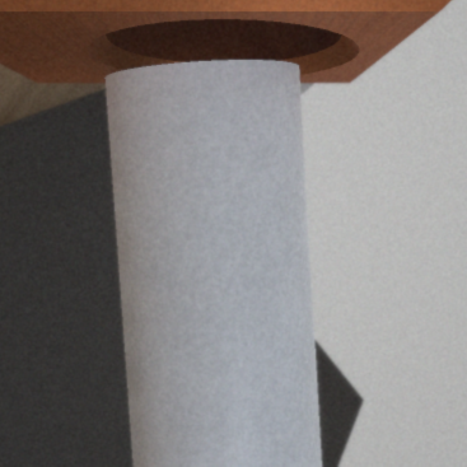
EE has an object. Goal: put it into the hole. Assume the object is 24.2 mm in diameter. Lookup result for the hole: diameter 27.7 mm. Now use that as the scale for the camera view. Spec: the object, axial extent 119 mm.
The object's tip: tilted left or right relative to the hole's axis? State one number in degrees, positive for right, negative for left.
-4

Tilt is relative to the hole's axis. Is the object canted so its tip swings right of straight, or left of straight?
Left

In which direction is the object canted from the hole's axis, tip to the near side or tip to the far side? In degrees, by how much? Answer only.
4° to the near side

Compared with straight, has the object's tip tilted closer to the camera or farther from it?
Closer to the camera.

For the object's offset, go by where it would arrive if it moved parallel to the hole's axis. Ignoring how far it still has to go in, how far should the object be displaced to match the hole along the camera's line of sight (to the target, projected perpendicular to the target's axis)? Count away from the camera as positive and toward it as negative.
-4 mm

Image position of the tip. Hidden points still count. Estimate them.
[202, 74]

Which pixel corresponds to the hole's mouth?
[223, 56]

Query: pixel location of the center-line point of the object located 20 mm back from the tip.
[213, 230]

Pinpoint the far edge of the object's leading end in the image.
[203, 83]

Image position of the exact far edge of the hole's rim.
[221, 77]

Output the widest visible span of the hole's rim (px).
235

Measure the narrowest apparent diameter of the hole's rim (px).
53

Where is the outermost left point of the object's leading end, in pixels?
[107, 79]

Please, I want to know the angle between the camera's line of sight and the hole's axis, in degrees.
78

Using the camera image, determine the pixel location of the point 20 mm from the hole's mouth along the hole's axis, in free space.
[223, 224]

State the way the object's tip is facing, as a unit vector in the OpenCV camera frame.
[-0.06, -1.00, -0.04]

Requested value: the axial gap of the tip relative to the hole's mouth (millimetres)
1

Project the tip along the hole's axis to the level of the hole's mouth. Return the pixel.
[202, 63]
